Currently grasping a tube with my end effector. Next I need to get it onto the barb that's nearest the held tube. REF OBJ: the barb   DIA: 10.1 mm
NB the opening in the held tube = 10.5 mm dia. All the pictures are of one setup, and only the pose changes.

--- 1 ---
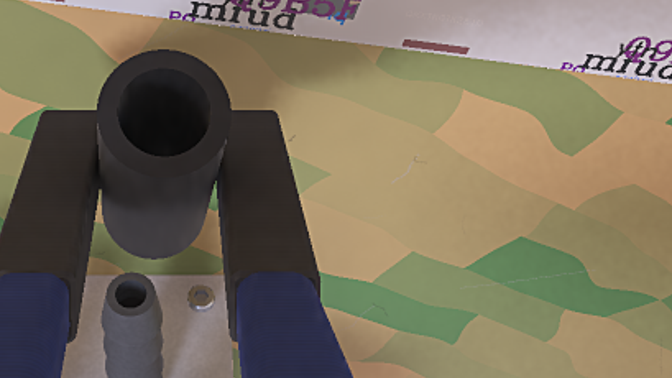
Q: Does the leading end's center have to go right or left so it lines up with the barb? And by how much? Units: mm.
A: 4.0 mm left
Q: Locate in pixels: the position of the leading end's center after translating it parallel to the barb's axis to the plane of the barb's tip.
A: (155, 292)
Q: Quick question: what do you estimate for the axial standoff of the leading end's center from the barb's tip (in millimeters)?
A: 22.5

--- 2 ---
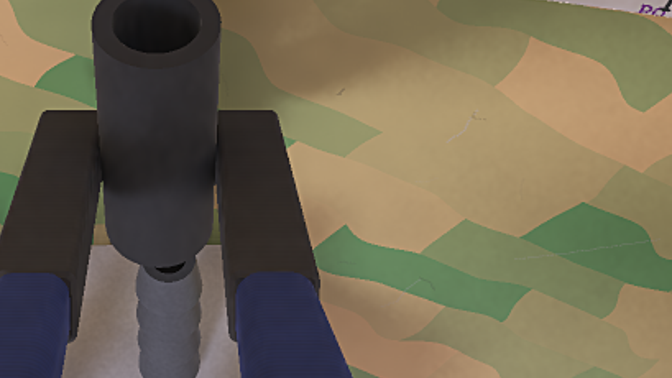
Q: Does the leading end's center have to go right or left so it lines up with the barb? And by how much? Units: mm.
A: 1.3 mm right
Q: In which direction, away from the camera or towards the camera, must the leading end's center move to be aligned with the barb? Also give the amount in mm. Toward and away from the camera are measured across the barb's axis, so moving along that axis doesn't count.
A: 0.7 mm towards
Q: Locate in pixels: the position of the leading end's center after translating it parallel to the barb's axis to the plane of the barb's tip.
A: (159, 254)
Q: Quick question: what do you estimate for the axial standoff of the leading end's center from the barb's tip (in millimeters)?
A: 8.0

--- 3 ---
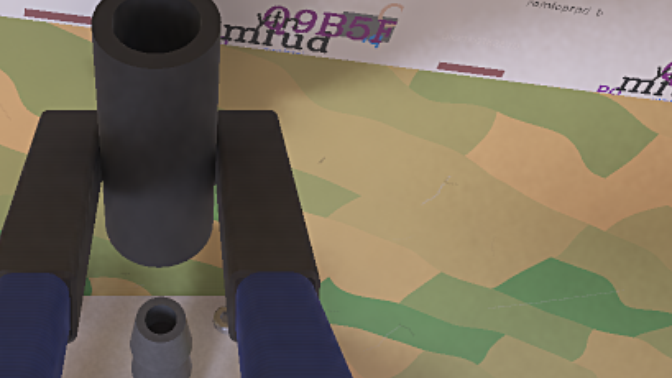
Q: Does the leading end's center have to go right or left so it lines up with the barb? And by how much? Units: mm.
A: 0.0 mm
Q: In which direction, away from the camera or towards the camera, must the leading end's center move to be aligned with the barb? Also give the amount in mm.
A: 0.0 mm
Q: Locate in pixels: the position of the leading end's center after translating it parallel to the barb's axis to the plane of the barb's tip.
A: (160, 319)
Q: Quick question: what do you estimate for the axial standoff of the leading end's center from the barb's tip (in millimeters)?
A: 25.5

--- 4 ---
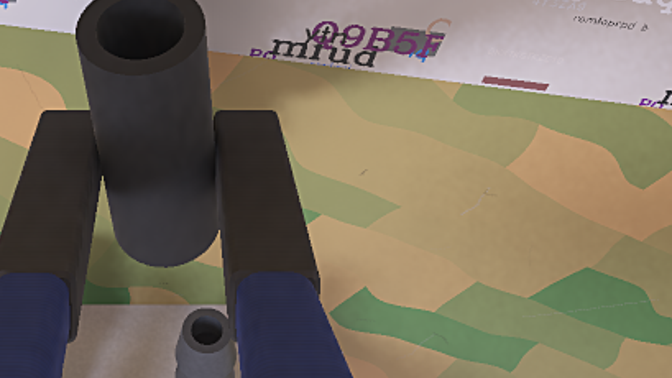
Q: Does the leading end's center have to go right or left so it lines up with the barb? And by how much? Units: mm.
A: 6.2 mm right
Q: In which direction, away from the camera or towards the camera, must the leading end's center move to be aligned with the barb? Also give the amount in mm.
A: 0.4 mm towards
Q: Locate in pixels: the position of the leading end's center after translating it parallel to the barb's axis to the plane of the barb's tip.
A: (167, 327)
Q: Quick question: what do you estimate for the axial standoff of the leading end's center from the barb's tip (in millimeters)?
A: 28.1

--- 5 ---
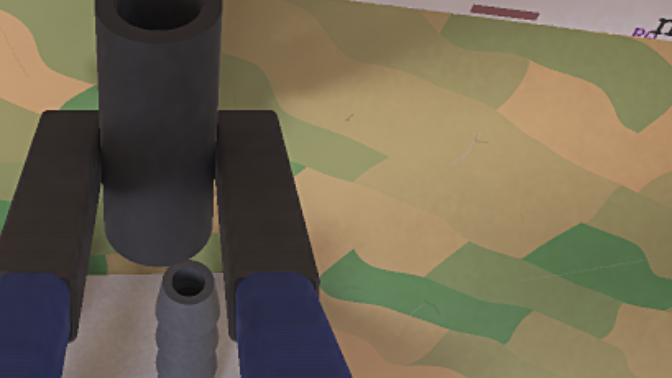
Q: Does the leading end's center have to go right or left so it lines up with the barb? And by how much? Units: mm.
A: 4.4 mm right
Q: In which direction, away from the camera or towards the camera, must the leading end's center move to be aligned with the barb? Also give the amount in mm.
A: 1.3 mm away
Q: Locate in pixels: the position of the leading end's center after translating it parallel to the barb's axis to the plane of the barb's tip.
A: (158, 289)
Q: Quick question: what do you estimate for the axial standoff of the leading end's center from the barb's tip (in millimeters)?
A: 15.3

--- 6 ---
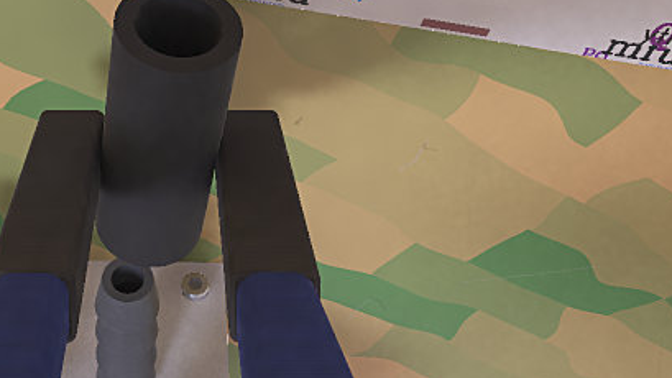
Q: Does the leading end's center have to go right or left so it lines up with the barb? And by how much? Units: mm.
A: 2.8 mm left
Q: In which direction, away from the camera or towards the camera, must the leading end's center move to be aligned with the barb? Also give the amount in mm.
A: 0.6 mm away
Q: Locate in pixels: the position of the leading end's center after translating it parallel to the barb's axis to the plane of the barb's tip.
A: (146, 282)
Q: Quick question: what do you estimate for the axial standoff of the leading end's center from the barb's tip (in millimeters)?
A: 15.6

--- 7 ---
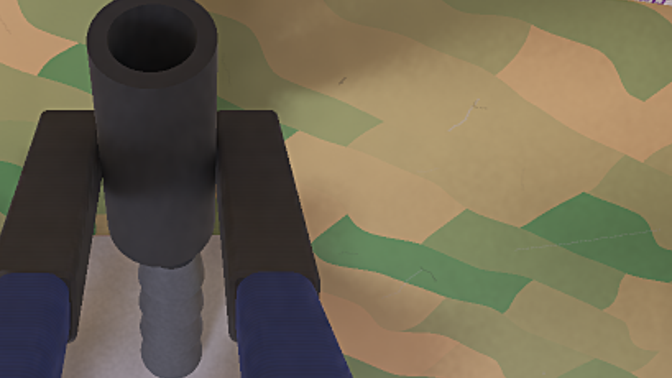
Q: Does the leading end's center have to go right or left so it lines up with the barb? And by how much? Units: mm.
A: 1.4 mm right
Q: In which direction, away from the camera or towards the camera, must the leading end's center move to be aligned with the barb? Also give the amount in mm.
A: 0.2 mm away
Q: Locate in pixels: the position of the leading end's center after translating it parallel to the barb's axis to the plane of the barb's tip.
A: (161, 246)
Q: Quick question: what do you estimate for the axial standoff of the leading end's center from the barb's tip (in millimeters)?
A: 6.6

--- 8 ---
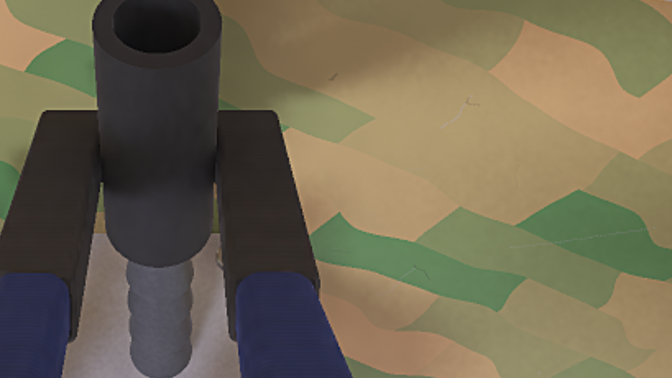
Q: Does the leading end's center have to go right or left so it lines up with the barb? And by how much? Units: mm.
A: 0.0 mm
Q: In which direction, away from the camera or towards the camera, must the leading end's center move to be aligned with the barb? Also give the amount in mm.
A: 0.1 mm towards
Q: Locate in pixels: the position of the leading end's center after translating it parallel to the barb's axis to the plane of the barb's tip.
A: (159, 243)
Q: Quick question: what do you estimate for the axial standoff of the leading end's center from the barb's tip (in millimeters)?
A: 5.2
